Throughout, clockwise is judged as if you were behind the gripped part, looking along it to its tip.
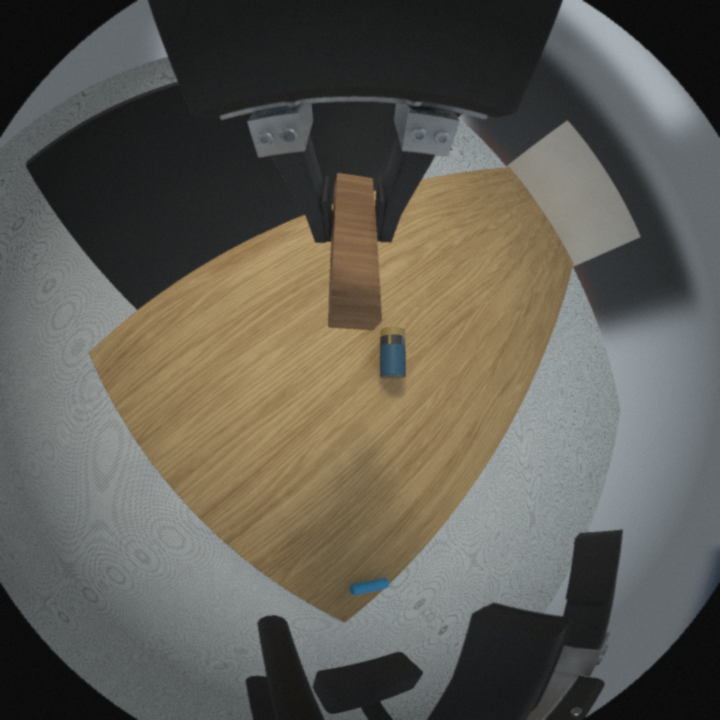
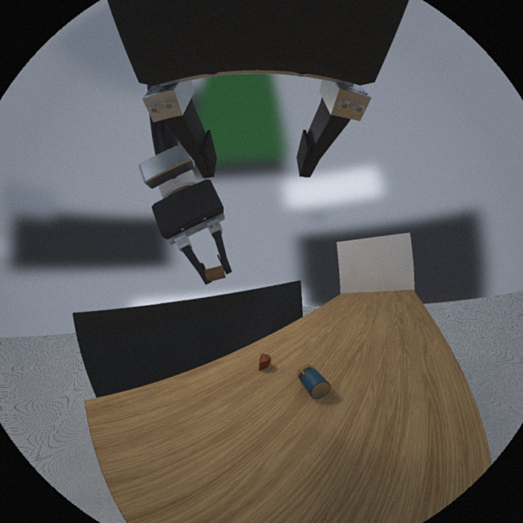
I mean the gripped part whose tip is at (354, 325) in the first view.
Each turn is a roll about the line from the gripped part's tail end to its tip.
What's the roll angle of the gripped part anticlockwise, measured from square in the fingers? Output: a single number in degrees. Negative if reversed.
12
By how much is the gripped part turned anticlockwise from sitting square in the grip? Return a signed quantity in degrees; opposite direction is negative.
12
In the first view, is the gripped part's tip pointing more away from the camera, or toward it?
Toward
